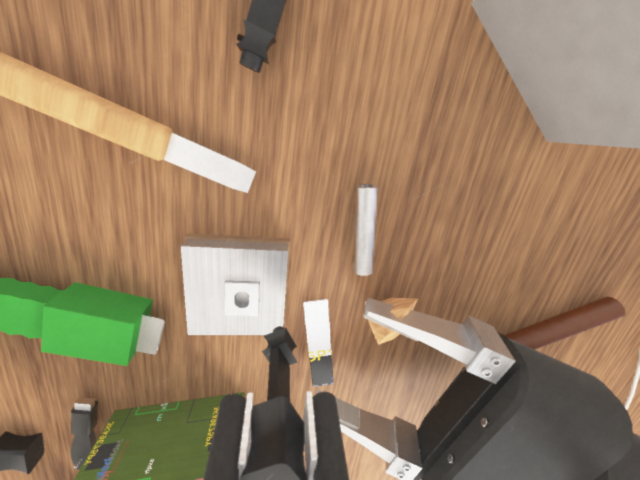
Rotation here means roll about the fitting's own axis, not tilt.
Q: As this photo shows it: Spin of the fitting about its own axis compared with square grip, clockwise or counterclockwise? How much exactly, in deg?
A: 26.7 degrees counterclockwise
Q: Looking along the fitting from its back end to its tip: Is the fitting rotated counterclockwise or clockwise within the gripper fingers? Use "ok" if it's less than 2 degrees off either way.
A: Counterclockwise
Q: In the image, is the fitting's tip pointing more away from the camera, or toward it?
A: Away
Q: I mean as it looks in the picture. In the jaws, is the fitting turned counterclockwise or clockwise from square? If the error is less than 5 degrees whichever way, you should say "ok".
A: Counterclockwise
